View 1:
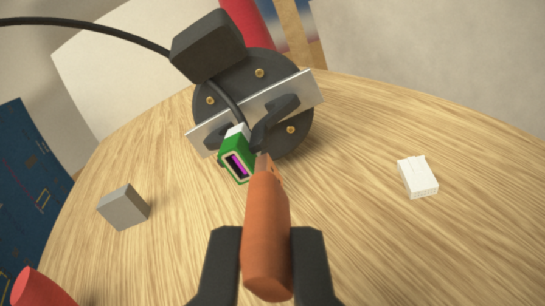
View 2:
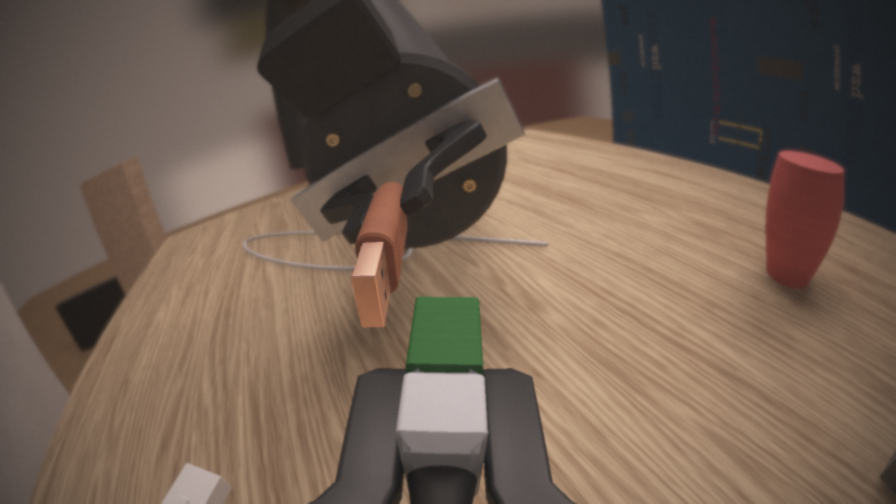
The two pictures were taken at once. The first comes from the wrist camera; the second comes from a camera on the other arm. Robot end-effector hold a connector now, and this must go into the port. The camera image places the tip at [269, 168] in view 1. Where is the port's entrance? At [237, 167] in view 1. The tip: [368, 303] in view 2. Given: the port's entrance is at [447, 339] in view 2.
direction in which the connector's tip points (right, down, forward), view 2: [0.03, 0.53, -0.85]

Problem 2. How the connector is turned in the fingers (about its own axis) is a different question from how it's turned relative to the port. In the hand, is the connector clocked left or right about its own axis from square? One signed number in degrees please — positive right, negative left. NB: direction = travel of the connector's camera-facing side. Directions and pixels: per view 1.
-27
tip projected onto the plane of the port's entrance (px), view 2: [357, 338]

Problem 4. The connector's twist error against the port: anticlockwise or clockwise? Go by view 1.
The twist error is clockwise.

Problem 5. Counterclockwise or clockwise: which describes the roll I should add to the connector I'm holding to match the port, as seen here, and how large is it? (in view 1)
Counterclockwise, 2°.
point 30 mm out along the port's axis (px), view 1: [222, 225]
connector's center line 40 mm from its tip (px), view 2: [391, 209]
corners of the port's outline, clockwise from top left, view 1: [223, 157], [233, 153], [250, 176], [240, 180]
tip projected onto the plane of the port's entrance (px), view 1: [270, 154]

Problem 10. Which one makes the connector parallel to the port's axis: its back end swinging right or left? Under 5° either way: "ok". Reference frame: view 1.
ok

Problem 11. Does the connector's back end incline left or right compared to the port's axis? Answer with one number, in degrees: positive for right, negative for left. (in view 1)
+2

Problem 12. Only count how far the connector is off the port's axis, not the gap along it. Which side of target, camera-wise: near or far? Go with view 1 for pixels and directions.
Near.

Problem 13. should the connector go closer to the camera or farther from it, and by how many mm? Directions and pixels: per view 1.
farther from the camera, 9 mm

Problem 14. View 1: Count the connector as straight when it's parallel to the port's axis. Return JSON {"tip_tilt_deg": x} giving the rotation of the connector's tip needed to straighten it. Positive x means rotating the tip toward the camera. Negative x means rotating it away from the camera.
{"tip_tilt_deg": 2}

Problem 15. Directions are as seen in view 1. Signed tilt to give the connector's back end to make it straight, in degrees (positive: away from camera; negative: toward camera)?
+2°
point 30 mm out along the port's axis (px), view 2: [450, 245]
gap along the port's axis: 9 mm

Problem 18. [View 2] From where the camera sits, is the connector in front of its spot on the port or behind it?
behind

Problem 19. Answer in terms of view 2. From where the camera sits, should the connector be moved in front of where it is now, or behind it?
in front

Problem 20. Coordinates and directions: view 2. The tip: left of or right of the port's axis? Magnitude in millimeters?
left, 14 mm
